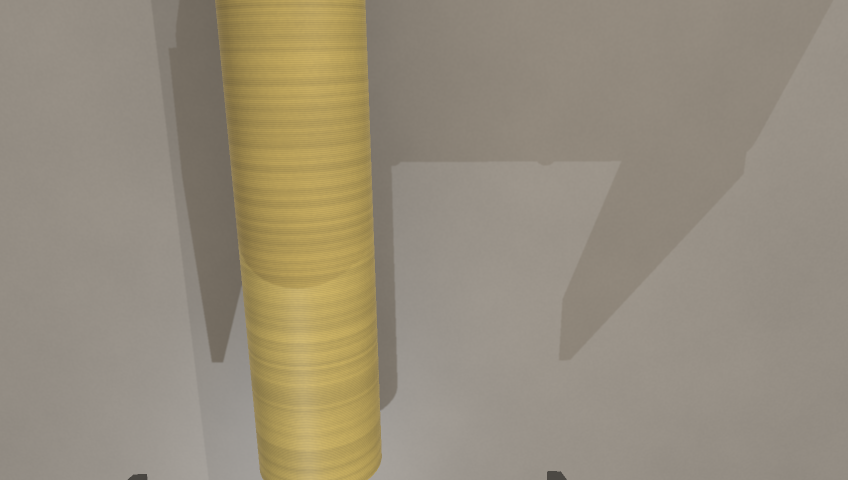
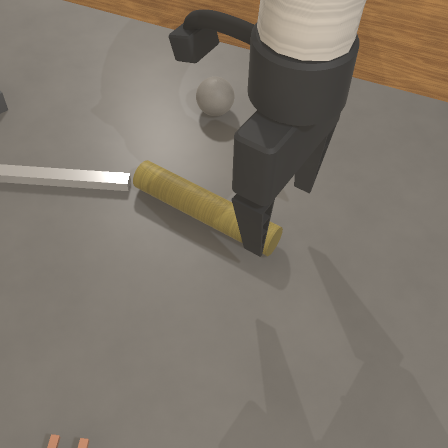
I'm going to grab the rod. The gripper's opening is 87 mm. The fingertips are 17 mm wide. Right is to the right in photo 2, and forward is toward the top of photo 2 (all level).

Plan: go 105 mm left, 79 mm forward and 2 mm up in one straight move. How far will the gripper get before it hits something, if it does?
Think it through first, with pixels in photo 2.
Path of the gripper's tip: (278, 218) to (169, 155)
Height above the table: 38 mm to 40 mm
Nothing is in the way.
Answer: All the way
